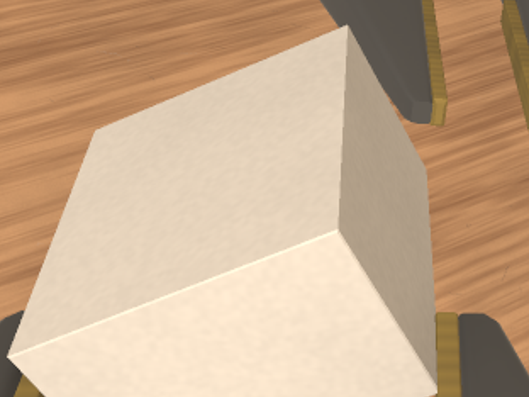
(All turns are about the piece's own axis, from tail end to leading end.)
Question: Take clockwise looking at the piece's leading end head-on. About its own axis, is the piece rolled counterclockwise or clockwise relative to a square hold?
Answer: clockwise
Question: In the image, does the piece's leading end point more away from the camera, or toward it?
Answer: away
